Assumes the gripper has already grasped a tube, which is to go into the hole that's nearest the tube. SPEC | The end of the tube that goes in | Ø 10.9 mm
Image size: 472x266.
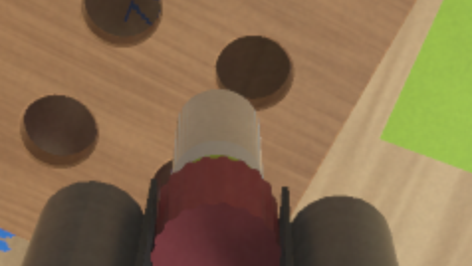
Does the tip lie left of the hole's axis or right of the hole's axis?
Left
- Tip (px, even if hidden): [218, 125]
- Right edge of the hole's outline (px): [291, 73]
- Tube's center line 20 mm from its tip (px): [217, 188]
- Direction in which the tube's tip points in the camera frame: [-0.07, -0.35, 0.93]

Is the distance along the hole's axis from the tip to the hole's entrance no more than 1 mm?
No
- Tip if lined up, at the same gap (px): [255, 126]
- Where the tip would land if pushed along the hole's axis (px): [220, 71]
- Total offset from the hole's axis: 4.9 mm
